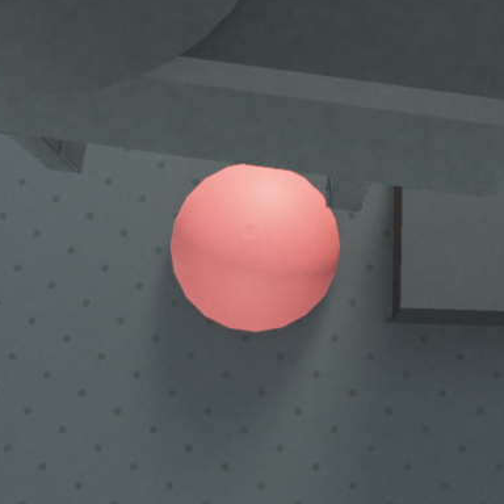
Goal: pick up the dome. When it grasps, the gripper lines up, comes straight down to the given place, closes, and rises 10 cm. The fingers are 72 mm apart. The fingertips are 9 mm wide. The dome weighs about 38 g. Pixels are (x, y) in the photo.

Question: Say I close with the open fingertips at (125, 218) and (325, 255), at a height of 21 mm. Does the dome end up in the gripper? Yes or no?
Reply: No
